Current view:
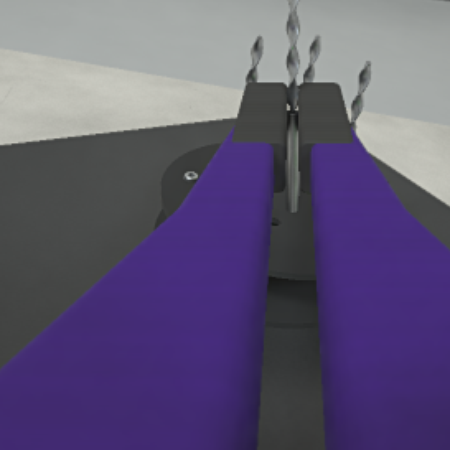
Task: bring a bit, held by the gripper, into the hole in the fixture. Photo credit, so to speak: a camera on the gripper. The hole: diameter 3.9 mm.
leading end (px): (292, 210)
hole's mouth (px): (273, 221)
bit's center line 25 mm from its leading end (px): (292, 116)
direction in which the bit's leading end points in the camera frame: [0.00, 0.95, 0.30]
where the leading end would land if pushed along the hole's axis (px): (286, 233)
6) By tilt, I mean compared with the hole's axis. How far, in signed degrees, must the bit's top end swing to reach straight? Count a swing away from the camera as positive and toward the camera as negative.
-2°
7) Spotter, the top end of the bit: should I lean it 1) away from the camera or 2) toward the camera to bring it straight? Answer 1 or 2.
2
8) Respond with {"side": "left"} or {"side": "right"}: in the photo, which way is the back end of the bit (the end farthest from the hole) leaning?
{"side": "left"}
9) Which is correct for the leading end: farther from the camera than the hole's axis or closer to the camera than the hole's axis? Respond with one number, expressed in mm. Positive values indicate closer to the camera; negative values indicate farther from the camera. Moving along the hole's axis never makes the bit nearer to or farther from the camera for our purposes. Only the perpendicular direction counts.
4.1
